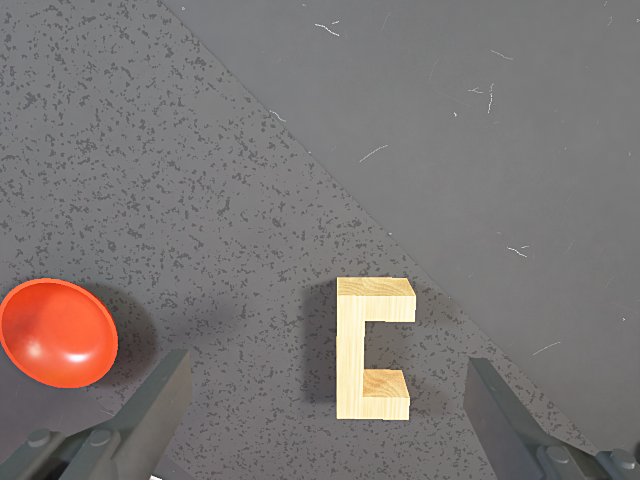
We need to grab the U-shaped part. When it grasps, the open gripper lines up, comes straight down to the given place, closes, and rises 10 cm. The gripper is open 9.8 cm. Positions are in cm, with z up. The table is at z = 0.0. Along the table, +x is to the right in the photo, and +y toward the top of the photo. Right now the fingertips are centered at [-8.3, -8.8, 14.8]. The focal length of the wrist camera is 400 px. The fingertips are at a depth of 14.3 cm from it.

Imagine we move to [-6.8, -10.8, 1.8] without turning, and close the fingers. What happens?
It's held firmly, and lifts cleanly.
